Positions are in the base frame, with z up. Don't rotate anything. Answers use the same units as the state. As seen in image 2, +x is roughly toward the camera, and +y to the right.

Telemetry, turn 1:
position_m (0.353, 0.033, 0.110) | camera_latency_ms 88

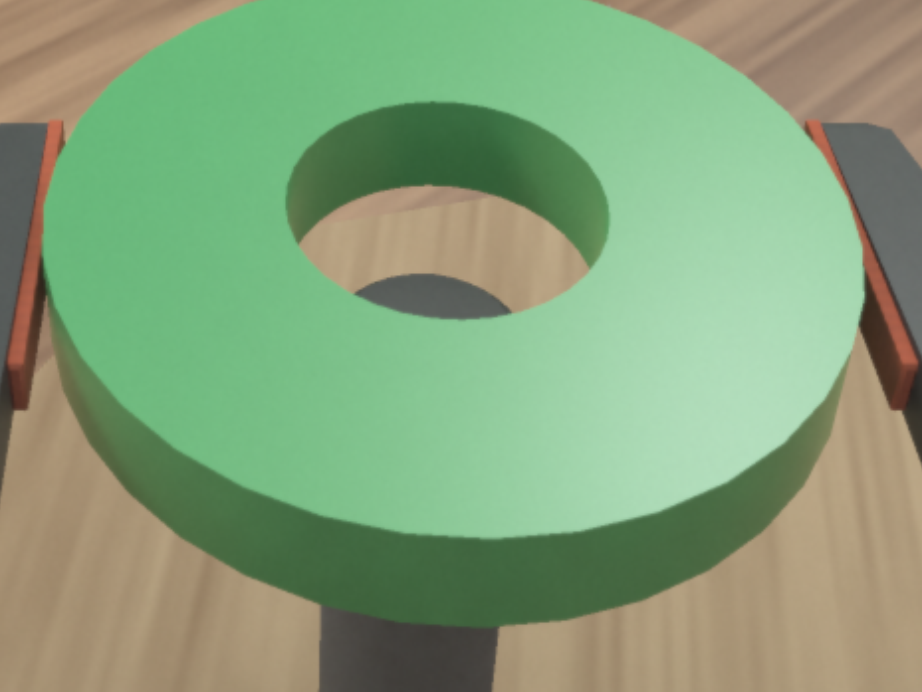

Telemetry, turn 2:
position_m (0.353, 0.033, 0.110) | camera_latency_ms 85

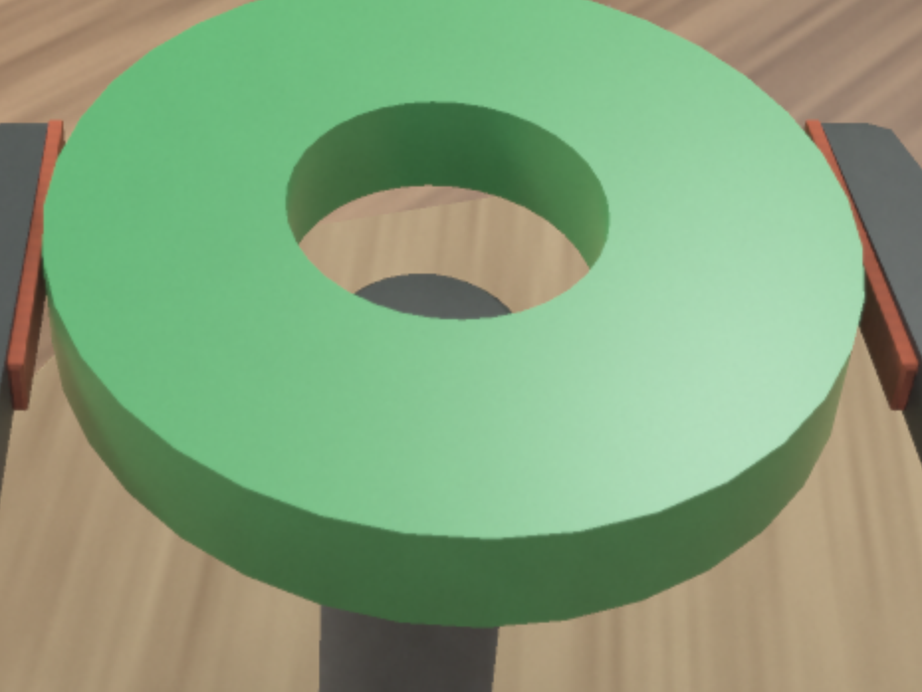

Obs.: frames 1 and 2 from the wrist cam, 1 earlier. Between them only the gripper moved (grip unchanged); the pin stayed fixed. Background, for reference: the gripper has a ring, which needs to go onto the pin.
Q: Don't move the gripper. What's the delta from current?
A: (0.000, 0.000, 0.000)

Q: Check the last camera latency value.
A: 85 ms

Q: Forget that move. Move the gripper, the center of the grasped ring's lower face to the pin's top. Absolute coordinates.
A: (0.357, 0.032, 0.109)
